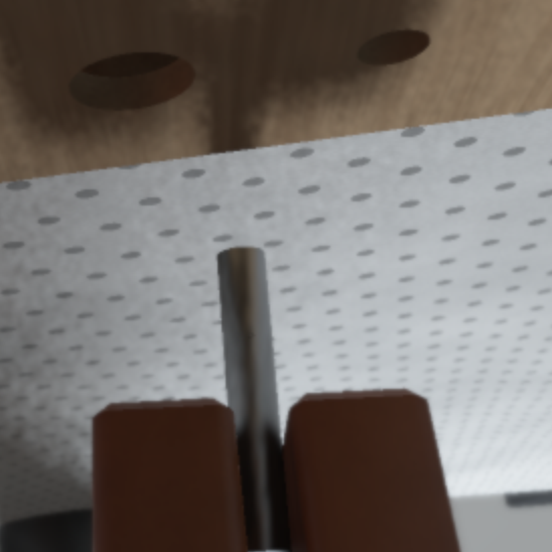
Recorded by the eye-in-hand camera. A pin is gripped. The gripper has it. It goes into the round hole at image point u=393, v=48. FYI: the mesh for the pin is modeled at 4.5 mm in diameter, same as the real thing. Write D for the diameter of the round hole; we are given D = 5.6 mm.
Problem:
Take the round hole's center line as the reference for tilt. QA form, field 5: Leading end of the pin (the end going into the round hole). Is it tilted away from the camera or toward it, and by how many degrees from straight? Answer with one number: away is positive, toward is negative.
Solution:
3°

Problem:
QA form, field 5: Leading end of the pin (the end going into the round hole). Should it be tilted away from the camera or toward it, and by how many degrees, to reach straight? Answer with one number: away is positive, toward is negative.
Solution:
-3°

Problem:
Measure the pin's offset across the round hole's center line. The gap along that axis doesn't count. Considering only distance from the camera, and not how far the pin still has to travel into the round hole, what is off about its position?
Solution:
It is too far from the camera

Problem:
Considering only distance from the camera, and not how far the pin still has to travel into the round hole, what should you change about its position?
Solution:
Move it closer to the camera

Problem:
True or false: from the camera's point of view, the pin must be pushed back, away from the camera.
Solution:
False

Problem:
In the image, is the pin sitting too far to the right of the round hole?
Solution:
No

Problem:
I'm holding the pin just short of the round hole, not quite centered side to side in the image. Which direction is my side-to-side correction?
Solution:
Rightward.

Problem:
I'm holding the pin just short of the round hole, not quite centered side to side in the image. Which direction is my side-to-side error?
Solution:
Leftward.

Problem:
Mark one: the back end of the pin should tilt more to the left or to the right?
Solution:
right
